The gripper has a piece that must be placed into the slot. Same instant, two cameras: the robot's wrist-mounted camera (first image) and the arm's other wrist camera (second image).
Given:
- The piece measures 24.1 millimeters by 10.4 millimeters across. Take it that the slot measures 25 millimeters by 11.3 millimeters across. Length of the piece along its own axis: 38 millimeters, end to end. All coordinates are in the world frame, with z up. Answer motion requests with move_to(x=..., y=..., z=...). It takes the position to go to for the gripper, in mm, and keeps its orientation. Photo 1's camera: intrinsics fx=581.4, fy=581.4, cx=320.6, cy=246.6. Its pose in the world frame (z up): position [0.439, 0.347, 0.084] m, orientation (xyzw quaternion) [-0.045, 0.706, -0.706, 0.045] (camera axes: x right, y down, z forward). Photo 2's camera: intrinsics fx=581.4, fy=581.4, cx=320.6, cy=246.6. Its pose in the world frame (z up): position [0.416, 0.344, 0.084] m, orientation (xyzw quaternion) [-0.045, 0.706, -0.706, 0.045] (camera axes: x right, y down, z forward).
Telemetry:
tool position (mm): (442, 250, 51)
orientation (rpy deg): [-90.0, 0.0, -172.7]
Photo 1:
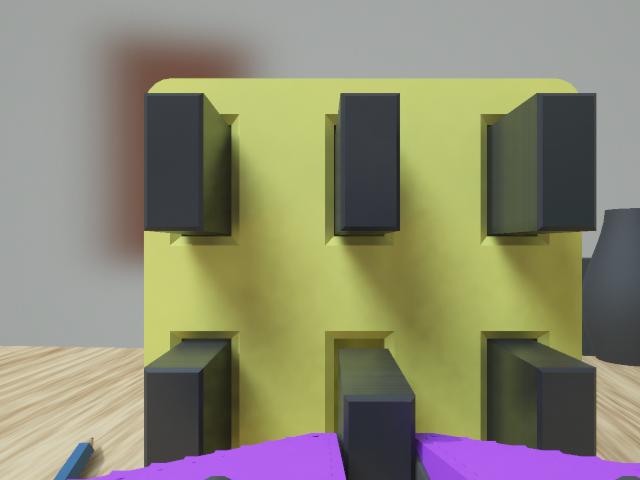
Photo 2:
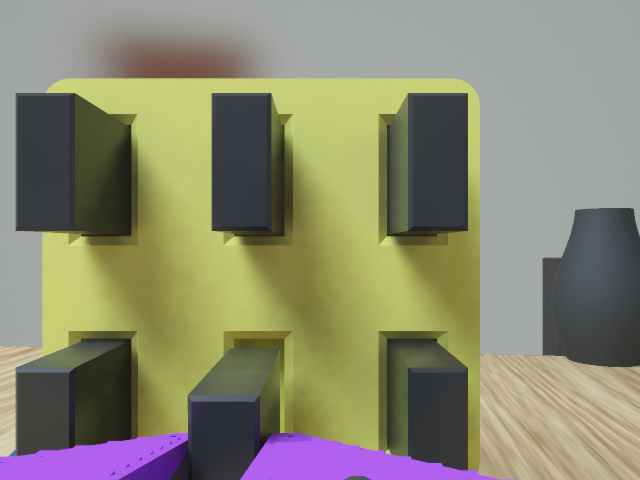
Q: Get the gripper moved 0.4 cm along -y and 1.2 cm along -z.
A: move_to(x=442, y=246, z=39)

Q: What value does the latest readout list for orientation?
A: [-90.0, 0.0, -172.7]

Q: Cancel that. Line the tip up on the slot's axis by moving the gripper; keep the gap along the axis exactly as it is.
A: move_to(x=442, y=250, z=51)
